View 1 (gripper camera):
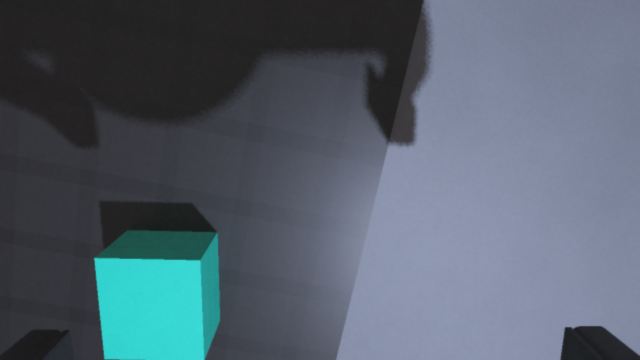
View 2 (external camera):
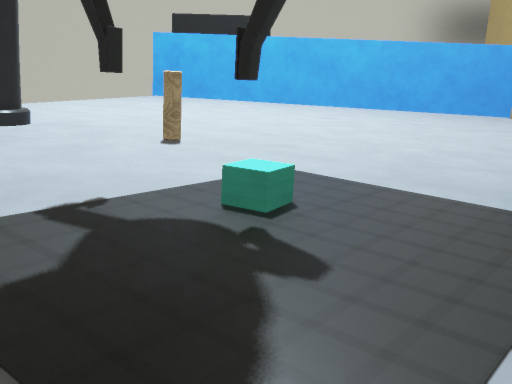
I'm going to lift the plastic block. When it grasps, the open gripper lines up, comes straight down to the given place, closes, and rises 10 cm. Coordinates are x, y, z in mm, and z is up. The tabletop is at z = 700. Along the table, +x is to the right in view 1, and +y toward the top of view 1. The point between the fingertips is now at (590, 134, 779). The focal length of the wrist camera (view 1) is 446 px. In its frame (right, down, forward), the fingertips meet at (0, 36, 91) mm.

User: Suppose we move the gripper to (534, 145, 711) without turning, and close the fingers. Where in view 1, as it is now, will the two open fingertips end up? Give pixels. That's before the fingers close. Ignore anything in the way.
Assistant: (13, 209) and (299, 208)

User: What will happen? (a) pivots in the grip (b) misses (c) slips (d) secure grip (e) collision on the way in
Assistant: b

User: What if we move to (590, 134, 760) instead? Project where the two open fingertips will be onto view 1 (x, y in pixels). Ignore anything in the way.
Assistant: (116, 310) and (518, 307)

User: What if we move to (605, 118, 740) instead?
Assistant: (204, 324) and (535, 322)
